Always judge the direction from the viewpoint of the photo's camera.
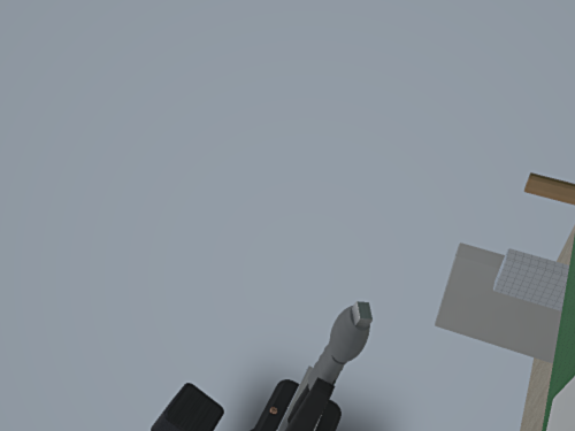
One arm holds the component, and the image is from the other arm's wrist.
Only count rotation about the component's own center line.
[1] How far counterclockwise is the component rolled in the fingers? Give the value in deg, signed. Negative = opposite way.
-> 29
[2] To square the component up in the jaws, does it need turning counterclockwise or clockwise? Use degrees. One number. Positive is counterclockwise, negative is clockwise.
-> -29
